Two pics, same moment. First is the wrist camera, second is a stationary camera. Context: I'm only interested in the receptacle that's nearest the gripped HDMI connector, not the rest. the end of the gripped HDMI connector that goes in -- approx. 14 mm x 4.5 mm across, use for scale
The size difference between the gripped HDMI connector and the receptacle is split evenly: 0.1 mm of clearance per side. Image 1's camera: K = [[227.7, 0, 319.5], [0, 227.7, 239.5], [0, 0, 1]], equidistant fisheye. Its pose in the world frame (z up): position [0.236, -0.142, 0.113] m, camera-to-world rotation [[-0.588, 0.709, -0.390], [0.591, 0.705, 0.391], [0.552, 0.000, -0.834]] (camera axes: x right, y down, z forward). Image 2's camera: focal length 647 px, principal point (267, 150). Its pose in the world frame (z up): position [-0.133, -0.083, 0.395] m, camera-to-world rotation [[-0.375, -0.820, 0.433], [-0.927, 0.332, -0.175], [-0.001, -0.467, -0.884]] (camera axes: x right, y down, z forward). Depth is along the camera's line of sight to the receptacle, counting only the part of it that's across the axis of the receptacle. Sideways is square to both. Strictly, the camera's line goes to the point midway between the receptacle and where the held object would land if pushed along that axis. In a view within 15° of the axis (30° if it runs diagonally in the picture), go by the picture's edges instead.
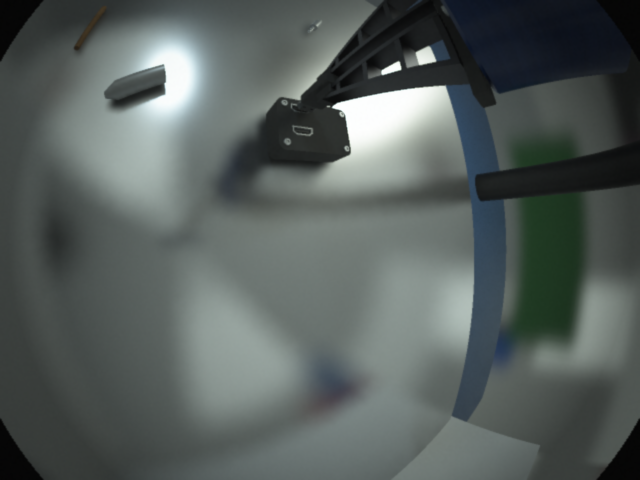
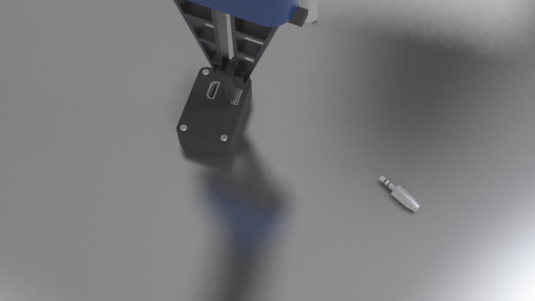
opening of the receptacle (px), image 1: (300, 108)
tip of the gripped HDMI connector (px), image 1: (305, 108)
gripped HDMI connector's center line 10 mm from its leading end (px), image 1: (312, 101)
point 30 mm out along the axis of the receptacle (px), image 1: (324, 88)
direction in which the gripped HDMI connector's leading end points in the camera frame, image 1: [-0.55, 0.00, 0.83]
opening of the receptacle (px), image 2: (236, 95)
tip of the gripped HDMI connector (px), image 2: (235, 97)
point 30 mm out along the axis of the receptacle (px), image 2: (234, 72)
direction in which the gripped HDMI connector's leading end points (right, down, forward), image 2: [0.00, 0.47, 0.88]
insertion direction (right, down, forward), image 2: [0.00, 0.47, 0.88]
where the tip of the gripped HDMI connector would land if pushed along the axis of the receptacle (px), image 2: (235, 98)
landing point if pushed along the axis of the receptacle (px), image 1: (303, 109)
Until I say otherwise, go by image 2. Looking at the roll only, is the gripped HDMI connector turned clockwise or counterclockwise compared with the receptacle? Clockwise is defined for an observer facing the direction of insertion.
clockwise
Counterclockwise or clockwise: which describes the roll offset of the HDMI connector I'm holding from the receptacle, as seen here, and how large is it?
Clockwise, 7°.
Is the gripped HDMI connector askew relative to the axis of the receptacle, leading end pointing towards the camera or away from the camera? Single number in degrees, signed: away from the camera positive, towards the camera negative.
0
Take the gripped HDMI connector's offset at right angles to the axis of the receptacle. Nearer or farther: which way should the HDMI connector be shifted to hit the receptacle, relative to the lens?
Farther
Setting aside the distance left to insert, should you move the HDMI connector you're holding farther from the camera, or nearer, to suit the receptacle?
Farther
